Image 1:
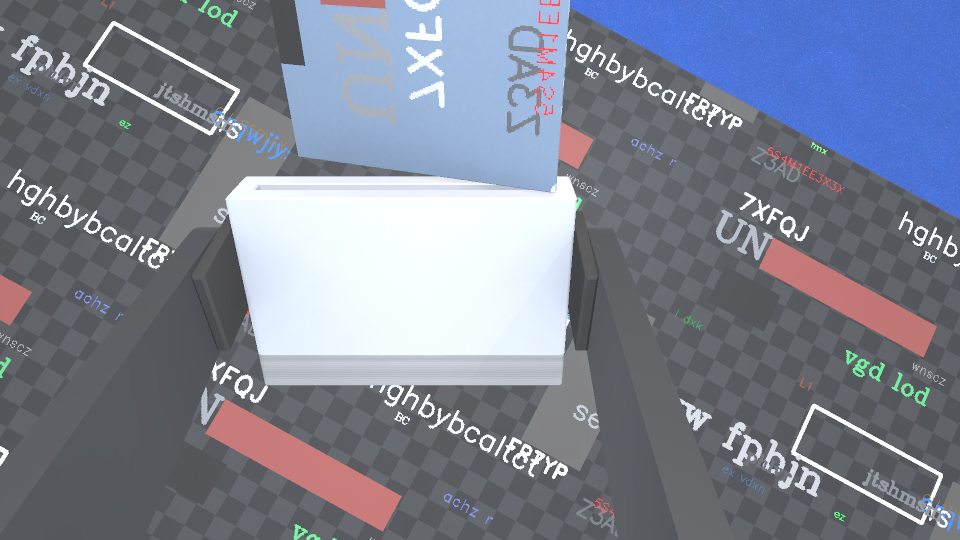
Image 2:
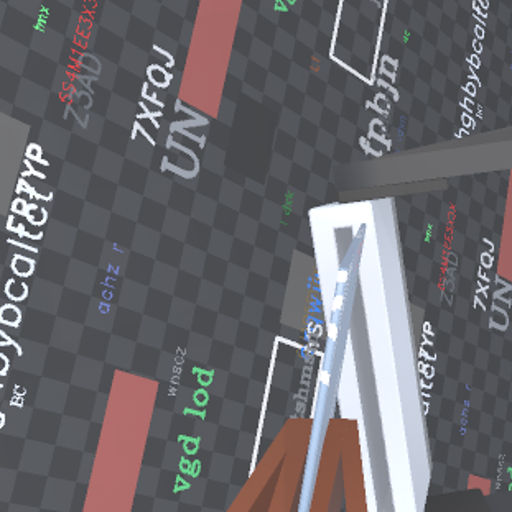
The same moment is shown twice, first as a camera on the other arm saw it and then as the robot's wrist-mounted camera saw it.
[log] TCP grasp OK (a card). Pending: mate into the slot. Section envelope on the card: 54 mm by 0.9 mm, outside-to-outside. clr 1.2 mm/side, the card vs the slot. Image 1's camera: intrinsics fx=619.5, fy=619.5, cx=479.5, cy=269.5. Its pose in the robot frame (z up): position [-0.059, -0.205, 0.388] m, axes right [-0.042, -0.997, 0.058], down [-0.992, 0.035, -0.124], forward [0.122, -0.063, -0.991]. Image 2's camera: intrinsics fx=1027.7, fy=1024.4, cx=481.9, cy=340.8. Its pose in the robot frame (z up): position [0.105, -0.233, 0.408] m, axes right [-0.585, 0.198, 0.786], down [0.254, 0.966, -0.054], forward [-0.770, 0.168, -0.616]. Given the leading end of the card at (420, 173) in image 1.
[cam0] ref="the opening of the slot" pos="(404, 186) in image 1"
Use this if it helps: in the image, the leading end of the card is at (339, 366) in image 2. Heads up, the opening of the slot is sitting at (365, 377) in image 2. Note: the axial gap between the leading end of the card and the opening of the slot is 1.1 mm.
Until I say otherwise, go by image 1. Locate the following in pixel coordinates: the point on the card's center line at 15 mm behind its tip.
(415, 98)
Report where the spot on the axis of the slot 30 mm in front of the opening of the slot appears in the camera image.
(393, 18)
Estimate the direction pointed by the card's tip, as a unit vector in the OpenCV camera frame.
[0.00, 0.82, 0.57]
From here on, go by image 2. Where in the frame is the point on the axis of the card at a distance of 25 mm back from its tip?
(332, 396)
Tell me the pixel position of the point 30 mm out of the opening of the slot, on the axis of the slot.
(342, 416)
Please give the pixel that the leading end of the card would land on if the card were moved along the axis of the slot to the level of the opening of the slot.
(340, 365)
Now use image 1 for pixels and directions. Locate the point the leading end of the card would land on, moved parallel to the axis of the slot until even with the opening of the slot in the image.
(420, 178)
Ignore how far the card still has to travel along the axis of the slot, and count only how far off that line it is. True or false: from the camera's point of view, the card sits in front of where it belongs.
False
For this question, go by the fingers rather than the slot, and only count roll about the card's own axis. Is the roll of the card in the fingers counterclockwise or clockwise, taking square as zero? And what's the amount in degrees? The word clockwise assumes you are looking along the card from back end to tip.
10° clockwise
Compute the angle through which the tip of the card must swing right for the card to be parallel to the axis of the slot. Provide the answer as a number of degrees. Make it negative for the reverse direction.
-1
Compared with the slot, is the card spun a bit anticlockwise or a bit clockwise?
clockwise
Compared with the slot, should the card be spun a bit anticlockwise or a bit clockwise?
anticlockwise
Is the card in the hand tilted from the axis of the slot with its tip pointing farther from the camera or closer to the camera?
farther
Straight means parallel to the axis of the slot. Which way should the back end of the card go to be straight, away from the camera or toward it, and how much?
Away from the camera, 6 degrees.
